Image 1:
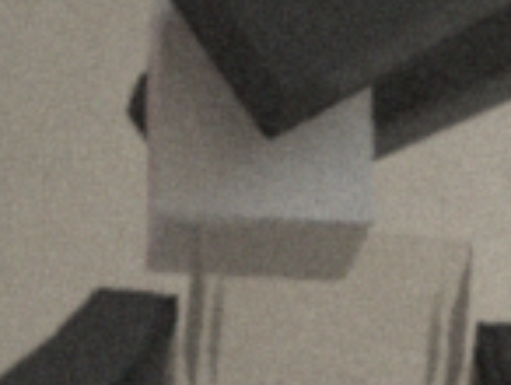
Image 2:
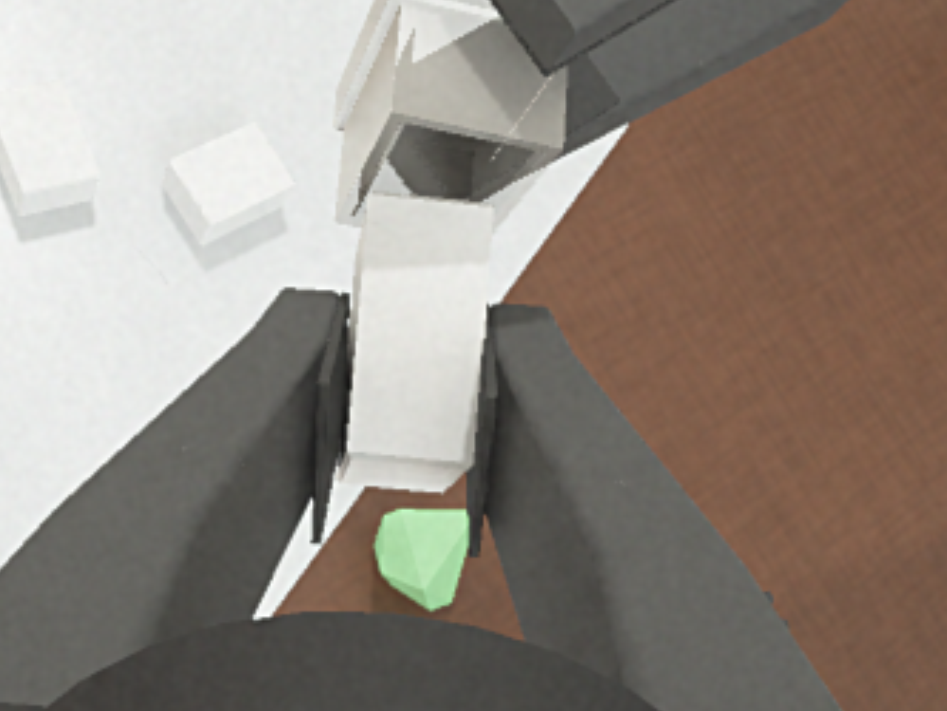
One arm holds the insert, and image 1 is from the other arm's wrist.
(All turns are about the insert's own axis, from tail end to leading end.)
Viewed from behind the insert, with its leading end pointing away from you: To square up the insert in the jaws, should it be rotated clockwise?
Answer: no
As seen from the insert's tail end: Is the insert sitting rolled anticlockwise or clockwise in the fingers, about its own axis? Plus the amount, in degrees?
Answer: clockwise, 5 deg
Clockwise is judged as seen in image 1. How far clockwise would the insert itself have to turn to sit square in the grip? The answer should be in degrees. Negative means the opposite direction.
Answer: 5
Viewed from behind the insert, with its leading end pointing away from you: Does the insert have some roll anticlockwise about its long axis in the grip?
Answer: no
